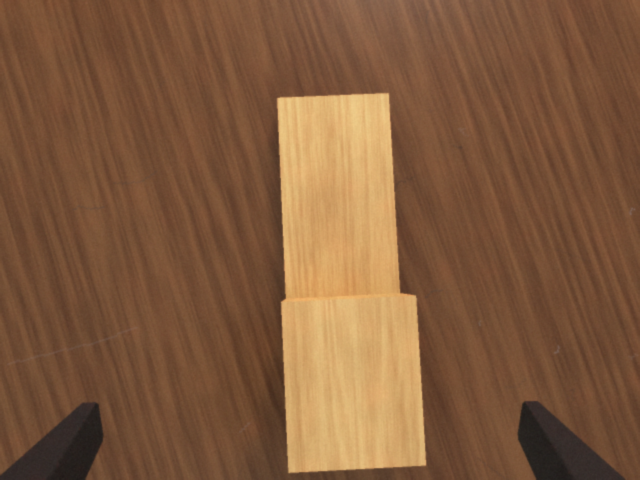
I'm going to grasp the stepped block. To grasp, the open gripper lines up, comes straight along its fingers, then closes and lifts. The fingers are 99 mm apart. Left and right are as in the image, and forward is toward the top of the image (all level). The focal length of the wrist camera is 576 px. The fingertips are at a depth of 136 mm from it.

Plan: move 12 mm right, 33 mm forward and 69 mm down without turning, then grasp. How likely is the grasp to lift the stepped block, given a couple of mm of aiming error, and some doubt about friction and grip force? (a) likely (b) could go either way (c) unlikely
a

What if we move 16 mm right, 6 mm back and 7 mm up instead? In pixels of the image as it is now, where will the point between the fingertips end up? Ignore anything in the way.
(383, 455)

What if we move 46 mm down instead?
(311, 383)

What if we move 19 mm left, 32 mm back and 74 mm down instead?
(259, 460)

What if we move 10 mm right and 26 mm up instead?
(363, 451)

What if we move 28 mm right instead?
(429, 418)
